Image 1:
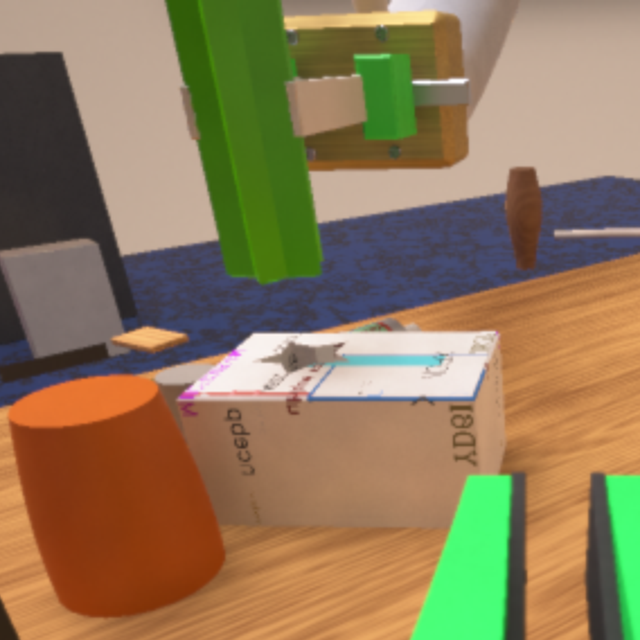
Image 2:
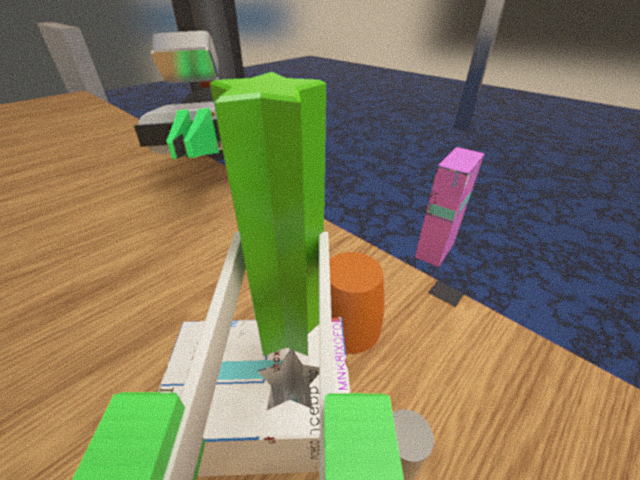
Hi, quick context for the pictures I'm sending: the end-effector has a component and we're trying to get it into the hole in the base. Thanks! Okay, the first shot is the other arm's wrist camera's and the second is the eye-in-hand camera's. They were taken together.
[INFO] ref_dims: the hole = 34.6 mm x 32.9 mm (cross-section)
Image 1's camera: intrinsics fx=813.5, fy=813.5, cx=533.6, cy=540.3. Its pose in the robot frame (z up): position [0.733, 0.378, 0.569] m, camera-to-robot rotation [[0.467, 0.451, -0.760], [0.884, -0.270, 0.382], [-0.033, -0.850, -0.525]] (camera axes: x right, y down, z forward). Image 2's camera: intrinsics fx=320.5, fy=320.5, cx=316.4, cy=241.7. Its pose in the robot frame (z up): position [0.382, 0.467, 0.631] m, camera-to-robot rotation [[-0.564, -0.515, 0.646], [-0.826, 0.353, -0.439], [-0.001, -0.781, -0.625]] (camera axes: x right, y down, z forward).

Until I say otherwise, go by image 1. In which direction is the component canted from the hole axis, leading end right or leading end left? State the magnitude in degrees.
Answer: 0.0°
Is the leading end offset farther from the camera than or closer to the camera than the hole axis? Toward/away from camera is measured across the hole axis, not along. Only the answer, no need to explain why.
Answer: closer
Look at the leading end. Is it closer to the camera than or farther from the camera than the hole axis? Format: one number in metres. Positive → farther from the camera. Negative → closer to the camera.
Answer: -0.006
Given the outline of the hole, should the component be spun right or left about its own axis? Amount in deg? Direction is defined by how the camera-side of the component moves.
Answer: right, 2.2°
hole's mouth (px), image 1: (305, 355)
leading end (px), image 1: (280, 273)
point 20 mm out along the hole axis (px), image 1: (294, 296)
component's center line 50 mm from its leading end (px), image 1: (246, 92)
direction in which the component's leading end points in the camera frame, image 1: [0.03, 0.85, 0.53]
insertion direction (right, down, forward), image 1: [0.03, 0.85, 0.53]
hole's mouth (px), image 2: (290, 379)
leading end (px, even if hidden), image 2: (288, 331)
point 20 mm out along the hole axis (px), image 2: (288, 356)
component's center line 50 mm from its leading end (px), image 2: (280, 246)
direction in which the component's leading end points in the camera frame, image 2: [0.00, 0.78, 0.62]
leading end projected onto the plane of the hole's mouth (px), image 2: (291, 366)
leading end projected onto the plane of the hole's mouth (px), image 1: (298, 362)
